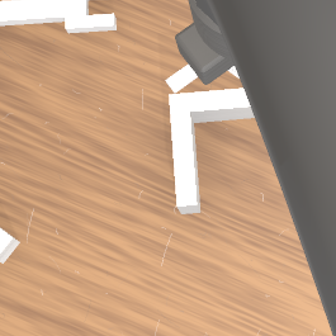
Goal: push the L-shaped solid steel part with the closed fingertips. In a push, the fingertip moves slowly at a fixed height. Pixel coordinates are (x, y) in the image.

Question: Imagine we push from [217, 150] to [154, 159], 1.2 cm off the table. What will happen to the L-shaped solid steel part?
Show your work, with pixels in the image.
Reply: In the image, it goes mostly left.
The center of mass is at [222, 126].
The push's line passes below the center of mass.
Pushing left, below the center of mass, turns it clockwise.
Answer: It slides, and turns clockwise by about 15° (seen from above).
